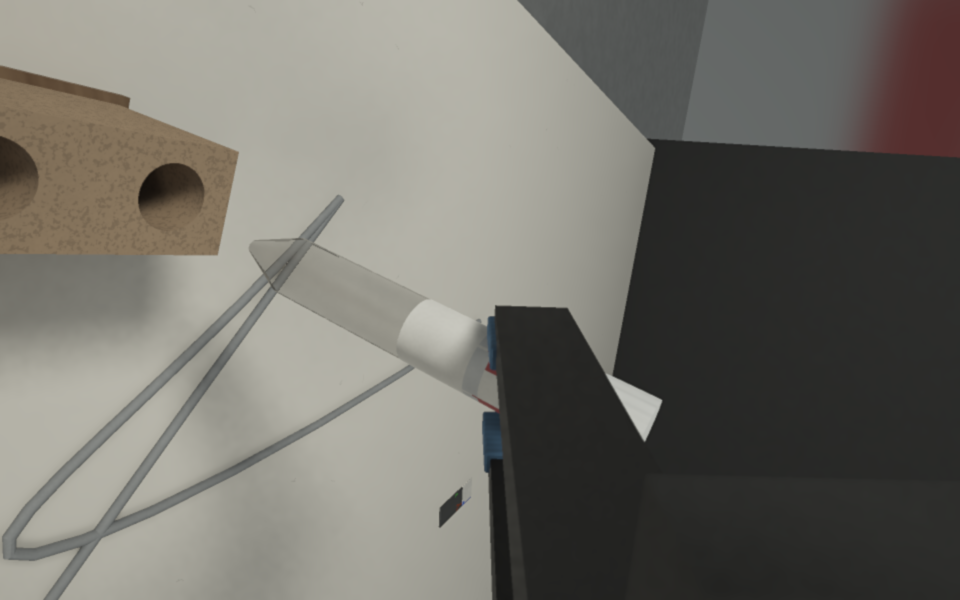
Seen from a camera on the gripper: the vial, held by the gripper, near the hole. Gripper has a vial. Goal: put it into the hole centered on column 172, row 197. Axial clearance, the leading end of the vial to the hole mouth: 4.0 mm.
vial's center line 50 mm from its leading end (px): [393, 318]
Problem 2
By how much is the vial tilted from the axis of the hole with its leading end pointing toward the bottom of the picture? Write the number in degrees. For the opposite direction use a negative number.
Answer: -1.0
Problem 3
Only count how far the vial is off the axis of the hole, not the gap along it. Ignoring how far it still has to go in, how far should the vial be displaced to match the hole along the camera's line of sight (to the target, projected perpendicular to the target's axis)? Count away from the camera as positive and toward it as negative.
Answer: -26.6 mm
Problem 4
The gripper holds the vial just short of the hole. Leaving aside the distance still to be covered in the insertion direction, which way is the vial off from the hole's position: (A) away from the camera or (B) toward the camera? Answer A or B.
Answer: A
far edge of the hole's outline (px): [200, 210]
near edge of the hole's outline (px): [142, 182]
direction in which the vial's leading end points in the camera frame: [-0.84, -0.39, 0.37]
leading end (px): [254, 246]
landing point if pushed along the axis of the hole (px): [245, 242]
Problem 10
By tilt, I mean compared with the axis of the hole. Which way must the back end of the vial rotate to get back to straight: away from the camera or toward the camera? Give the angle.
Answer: Toward the camera, 3.6°
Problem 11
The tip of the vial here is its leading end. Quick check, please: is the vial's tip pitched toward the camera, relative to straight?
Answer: Yes
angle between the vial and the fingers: 60.0°
